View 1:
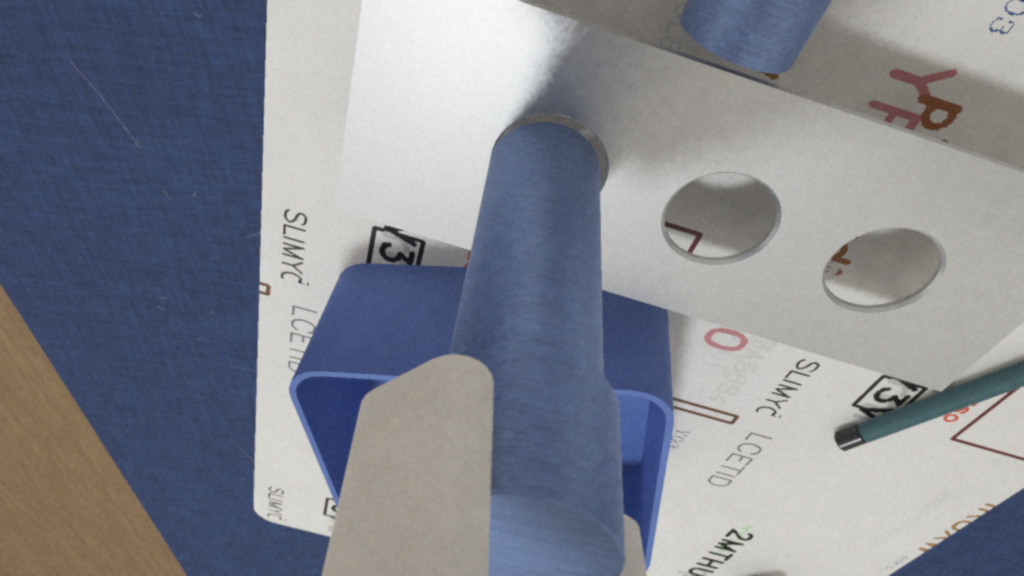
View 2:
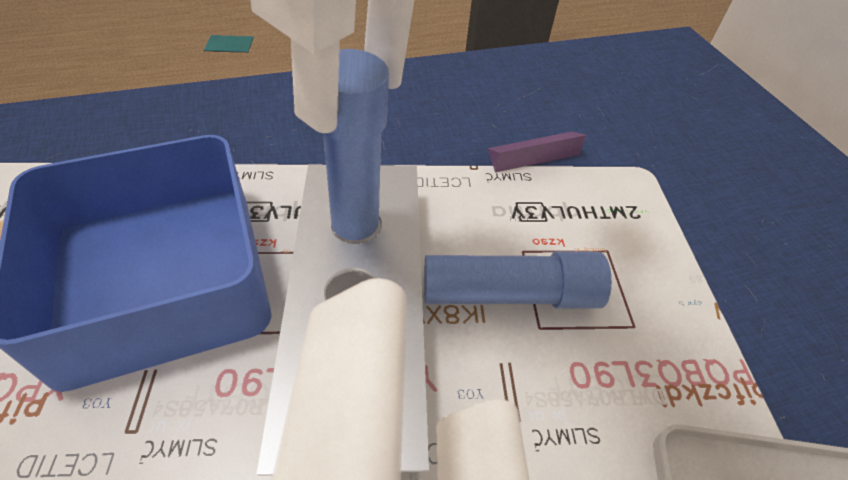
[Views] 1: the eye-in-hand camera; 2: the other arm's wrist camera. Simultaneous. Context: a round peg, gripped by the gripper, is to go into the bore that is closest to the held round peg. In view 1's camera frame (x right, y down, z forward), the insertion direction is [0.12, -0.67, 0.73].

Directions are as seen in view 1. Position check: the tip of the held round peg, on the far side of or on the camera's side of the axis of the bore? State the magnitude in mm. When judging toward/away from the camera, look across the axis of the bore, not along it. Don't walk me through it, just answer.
1 mm to the far side
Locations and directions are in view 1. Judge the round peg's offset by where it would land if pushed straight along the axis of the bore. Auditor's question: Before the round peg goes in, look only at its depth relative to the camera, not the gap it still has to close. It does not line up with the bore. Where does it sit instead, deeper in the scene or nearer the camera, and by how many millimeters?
Deeper in the scene, 1 mm
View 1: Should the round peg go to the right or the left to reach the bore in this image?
The right
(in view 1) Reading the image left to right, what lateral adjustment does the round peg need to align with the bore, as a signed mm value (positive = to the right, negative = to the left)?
+1 mm
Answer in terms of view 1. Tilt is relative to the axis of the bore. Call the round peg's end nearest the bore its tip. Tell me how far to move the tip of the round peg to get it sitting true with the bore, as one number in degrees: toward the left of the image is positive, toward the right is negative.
-2°
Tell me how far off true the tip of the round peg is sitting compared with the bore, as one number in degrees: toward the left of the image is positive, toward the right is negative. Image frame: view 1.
2°
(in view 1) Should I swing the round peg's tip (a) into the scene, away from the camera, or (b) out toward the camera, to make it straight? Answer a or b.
b
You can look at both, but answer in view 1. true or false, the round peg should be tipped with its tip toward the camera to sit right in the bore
true
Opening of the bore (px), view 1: (549, 166)
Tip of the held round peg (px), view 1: (544, 172)
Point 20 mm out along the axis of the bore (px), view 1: (542, 208)
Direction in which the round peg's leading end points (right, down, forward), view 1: [0.09, -0.66, 0.75]
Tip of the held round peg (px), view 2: (355, 221)
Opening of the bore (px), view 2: (356, 224)
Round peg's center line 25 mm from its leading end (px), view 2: (354, 195)
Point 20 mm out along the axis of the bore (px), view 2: (355, 203)
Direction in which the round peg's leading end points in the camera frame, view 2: [-0.09, 0.62, 0.78]
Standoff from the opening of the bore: 2 mm
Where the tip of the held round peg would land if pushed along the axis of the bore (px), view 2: (355, 223)
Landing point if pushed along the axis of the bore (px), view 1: (544, 168)
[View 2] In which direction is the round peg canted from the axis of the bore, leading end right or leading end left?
Left
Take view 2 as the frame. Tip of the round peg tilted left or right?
Left
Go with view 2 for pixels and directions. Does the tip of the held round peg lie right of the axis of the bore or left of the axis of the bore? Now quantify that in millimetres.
1 mm left
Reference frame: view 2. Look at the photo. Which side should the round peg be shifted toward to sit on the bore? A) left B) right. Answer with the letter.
B
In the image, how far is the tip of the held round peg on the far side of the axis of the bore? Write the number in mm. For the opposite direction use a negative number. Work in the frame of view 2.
1
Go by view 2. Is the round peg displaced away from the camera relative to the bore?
Yes
